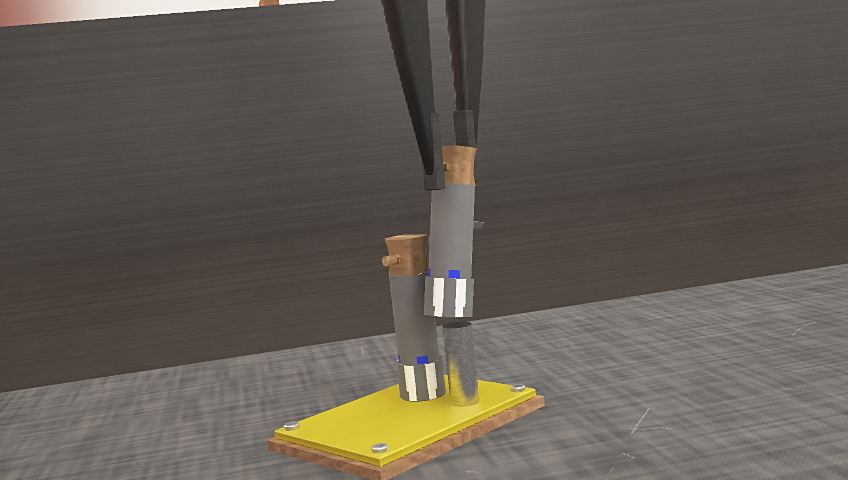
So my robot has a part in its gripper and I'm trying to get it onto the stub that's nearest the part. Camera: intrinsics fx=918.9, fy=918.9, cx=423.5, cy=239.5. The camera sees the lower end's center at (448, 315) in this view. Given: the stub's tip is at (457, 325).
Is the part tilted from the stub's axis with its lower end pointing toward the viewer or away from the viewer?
Toward
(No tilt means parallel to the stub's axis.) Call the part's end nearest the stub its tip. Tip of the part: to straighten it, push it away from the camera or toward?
Away
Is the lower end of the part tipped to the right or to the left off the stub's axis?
Left
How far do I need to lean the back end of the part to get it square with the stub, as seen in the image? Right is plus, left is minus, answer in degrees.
-8.5°
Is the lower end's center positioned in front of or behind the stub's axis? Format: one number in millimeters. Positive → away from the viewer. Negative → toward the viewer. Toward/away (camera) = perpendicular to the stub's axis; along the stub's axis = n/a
2
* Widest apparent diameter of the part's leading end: 48 px
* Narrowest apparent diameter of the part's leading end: 4 px
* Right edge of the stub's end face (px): (471, 323)
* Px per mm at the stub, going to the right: 2.3
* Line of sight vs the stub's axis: 77.6 degrees
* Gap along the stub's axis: 4 mm
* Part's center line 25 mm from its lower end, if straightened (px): (442, 259)
